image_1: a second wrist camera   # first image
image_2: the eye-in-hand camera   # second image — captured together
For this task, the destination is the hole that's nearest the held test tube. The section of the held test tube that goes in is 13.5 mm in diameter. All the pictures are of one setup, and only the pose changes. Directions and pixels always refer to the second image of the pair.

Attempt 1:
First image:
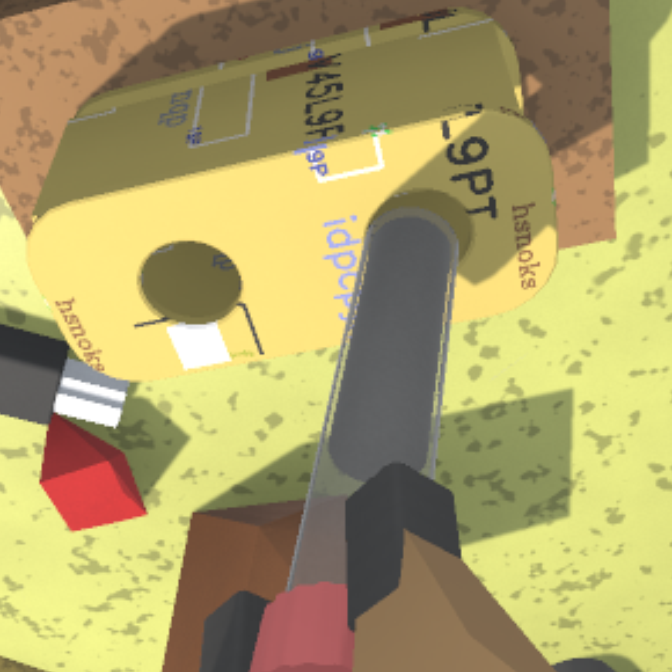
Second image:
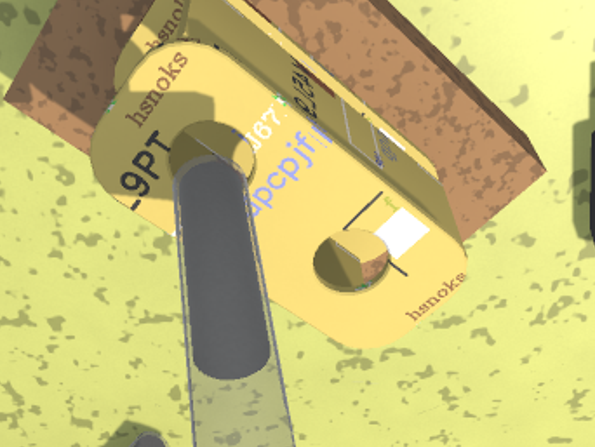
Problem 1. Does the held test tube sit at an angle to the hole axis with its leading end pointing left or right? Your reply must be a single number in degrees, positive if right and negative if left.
-8

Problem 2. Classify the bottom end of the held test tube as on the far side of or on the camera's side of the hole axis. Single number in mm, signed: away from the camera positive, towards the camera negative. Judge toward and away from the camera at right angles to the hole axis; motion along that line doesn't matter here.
+2

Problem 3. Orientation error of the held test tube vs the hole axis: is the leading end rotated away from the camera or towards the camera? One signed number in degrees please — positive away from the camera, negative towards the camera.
-5
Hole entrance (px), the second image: (211, 163)

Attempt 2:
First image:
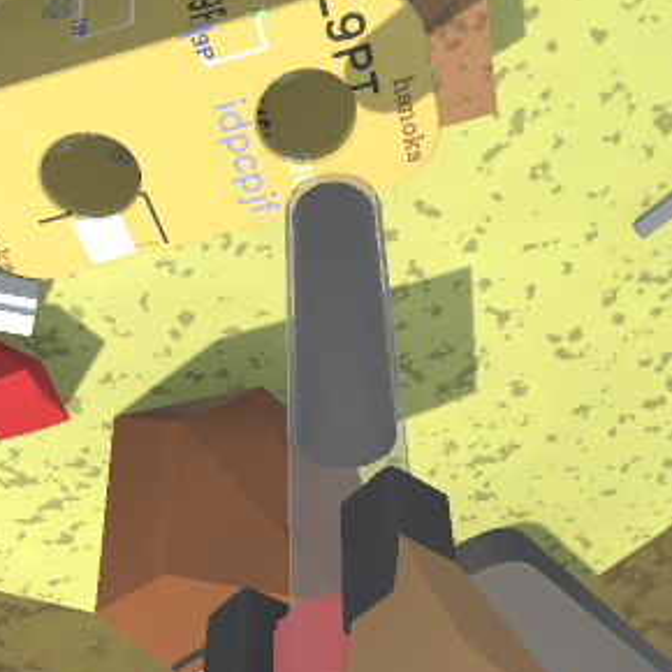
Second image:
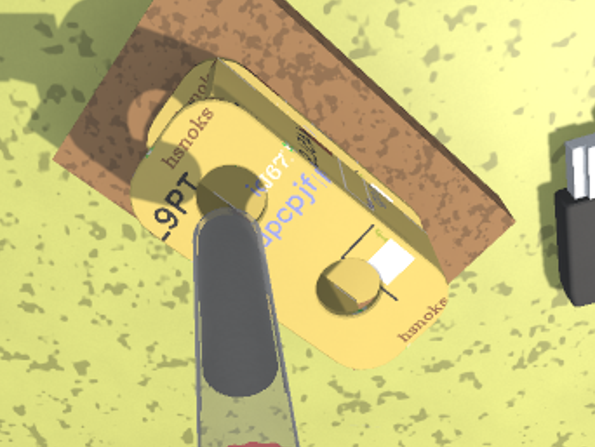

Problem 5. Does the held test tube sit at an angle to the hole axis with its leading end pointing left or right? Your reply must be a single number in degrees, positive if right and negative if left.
-5

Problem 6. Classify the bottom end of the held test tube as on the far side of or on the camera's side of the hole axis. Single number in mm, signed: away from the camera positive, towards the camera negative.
-2

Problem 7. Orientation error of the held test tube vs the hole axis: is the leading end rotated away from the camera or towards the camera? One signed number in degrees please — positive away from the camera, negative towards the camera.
-2
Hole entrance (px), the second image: (230, 200)
